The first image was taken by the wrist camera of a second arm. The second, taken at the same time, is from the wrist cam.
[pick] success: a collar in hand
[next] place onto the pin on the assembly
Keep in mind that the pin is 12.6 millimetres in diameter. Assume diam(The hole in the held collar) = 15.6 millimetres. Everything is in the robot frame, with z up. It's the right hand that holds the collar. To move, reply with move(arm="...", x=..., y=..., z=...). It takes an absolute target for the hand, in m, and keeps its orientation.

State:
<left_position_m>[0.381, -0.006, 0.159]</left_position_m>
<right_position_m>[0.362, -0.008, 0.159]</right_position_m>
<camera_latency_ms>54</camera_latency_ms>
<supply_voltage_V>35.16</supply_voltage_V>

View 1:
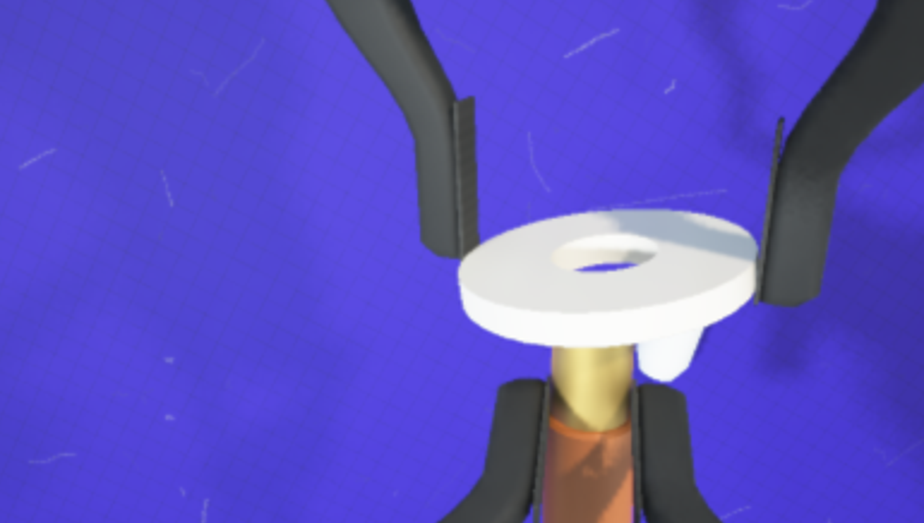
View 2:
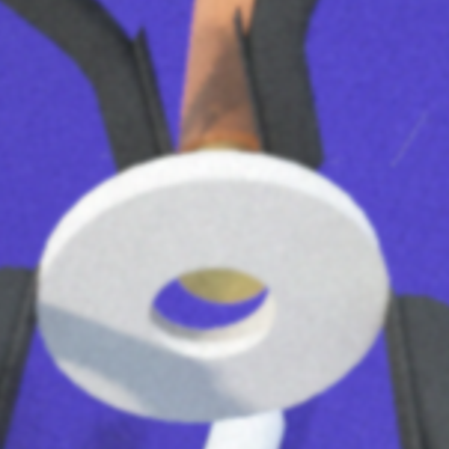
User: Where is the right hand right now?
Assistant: [0.362, -0.008, 0.159]
